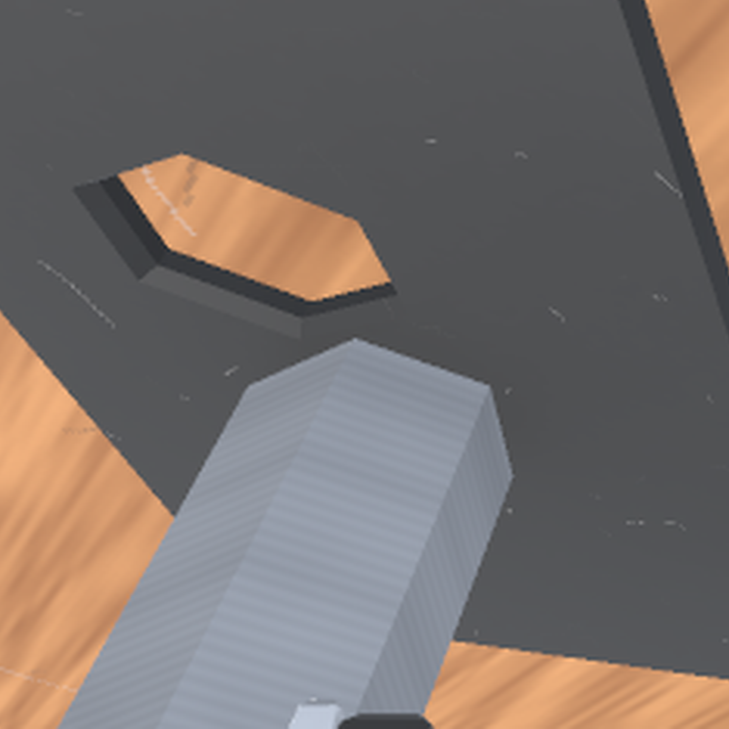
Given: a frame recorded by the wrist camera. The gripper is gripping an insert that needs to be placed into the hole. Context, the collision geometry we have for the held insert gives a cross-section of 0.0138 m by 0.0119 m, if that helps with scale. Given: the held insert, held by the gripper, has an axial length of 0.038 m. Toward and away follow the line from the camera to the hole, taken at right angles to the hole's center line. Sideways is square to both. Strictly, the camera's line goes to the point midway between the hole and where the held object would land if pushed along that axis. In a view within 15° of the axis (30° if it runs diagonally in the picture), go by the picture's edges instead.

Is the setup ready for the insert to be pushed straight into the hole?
No. Tilt the insert's rear end 14° further from the camera, pivoting on its tip. Move the insert 9.9 mm to the left and 9.6 mm nearer to the camera. Then push it straight in.
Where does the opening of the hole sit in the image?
(243, 252)
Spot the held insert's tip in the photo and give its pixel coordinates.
(383, 431)
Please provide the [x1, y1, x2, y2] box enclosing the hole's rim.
[96, 167, 386, 328]
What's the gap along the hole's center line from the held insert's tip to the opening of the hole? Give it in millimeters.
1.6 mm
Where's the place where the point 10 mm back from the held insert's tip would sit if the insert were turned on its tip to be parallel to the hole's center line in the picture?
(275, 649)
